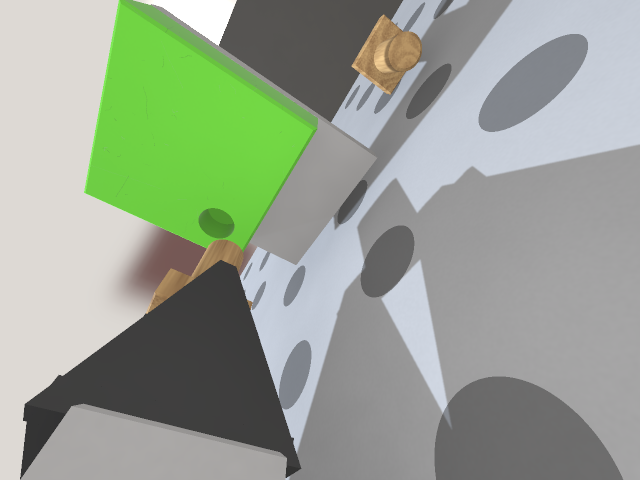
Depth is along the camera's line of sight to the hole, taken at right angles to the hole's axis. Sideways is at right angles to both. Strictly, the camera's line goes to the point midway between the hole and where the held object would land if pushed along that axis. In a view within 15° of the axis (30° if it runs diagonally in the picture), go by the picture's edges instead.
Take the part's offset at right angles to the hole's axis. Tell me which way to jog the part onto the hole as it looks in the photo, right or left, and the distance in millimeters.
Left, 8.5 millimeters
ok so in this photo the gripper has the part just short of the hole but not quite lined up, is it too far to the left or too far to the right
too far to the right
